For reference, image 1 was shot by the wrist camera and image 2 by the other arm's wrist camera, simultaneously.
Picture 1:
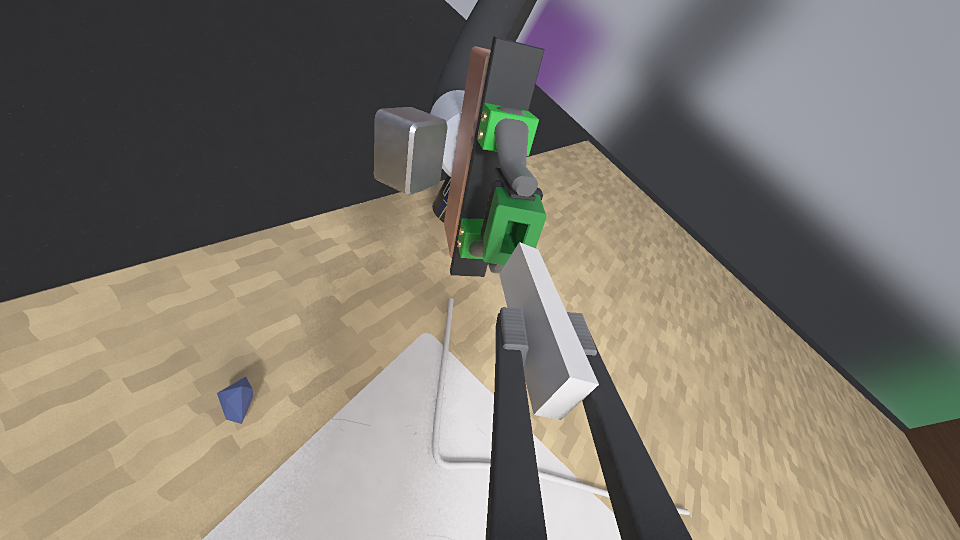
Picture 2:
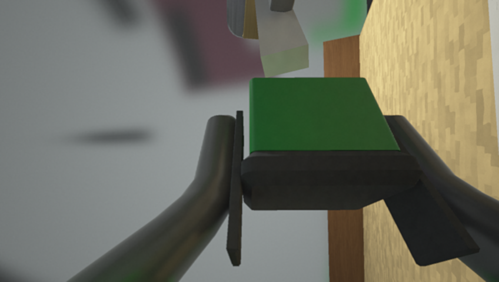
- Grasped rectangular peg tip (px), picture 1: [518, 262]
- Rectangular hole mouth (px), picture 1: [513, 239]
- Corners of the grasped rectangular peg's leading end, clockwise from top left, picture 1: [519, 242], [538, 249], [517, 280], [499, 274]
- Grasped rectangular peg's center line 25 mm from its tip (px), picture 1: [534, 308]
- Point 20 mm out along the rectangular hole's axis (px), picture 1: [517, 267]
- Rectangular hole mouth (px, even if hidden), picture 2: [298, 106]
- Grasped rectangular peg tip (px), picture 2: [285, 62]
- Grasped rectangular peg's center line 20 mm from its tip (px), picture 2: [278, 35]
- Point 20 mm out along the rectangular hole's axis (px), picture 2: [290, 61]
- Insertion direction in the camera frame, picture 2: [0.00, 0.85, -0.52]
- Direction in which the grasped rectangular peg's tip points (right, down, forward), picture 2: [0.02, 0.79, -0.61]
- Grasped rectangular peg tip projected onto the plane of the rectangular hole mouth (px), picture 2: [292, 106]
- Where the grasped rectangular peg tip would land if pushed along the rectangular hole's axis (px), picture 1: [514, 236]

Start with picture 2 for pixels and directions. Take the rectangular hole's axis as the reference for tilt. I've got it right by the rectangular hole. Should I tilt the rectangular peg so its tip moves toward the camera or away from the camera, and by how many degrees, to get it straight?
Tip away from the camera, 6°

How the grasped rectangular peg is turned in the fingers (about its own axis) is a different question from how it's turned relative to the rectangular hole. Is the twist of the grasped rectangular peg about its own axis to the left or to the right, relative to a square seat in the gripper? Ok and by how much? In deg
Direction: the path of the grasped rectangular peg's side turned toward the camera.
21° left

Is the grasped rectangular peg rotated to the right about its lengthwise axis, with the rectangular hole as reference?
No

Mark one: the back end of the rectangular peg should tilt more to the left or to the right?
right

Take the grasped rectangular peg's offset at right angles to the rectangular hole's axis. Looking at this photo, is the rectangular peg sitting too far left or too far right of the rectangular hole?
It's sitting too far left.
